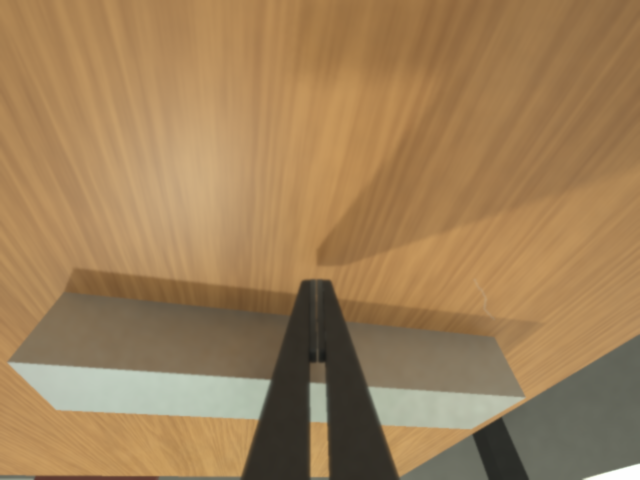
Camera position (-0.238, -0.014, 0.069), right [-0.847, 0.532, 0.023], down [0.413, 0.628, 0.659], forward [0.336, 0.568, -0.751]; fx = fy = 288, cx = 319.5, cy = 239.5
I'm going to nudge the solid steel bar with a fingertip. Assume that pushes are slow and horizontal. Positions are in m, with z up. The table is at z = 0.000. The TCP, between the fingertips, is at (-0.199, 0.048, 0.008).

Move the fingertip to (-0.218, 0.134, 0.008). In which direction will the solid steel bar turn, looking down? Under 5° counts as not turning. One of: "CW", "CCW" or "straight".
CW
